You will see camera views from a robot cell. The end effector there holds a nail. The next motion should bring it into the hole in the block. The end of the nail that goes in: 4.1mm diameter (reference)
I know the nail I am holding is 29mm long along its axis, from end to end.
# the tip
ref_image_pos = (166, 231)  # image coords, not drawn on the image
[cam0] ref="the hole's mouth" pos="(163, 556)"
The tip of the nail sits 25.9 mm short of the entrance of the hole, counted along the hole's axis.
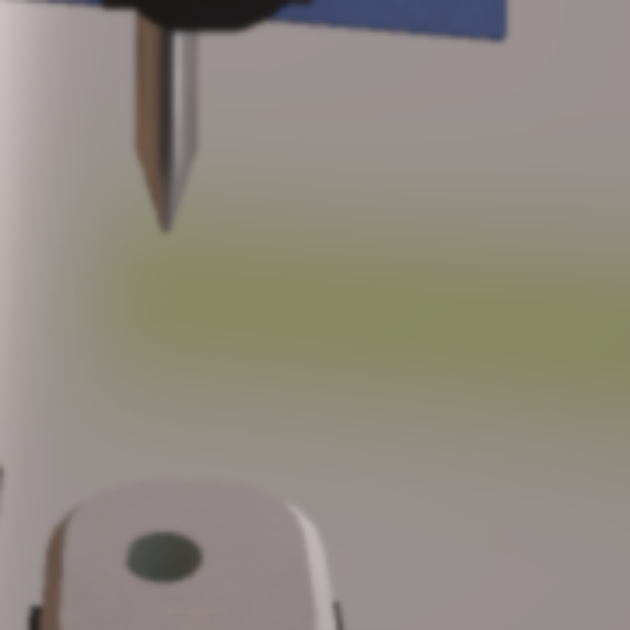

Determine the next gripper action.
It's lined up and straight, so slide it straight in.
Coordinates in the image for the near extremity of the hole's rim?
(163, 583)
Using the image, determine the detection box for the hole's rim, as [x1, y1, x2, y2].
[123, 532, 203, 582]
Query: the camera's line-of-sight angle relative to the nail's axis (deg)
63°
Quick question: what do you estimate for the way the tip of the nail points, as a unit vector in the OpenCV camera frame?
[0.00, 0.95, 0.32]
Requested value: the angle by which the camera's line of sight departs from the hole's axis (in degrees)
53°
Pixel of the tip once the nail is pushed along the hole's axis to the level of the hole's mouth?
(165, 556)
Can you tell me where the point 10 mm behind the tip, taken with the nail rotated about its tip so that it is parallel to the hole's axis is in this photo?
(166, 92)
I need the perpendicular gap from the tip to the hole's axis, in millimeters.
0 mm
